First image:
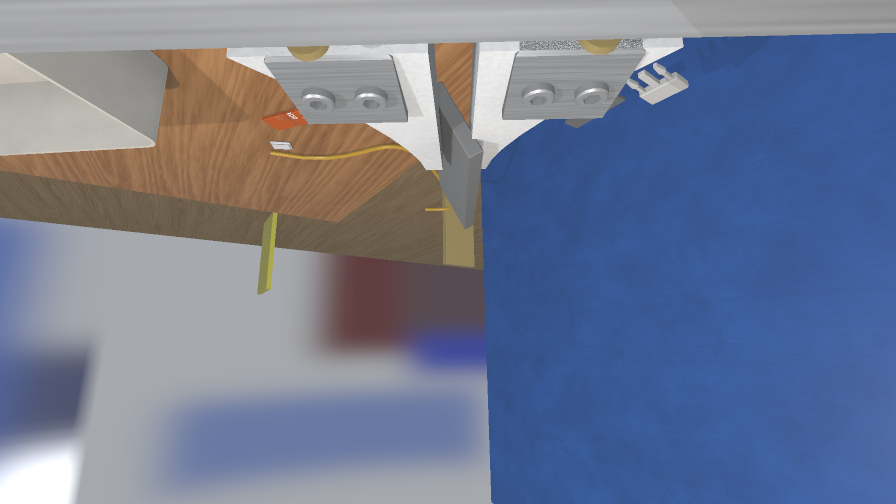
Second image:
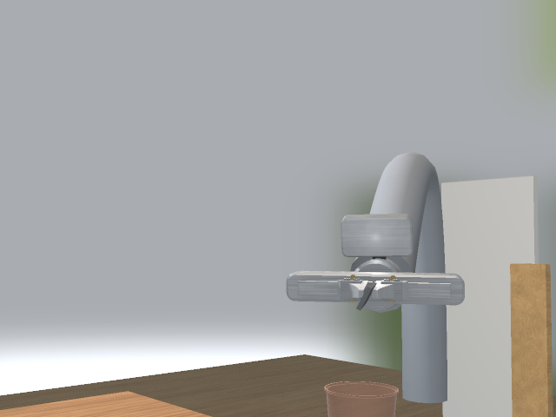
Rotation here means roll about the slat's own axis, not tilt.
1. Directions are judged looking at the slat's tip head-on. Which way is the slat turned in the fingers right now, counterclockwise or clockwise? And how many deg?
28 deg clockwise

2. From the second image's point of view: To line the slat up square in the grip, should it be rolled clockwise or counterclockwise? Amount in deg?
28 deg counterclockwise

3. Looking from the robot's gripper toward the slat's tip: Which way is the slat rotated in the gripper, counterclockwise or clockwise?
Counterclockwise
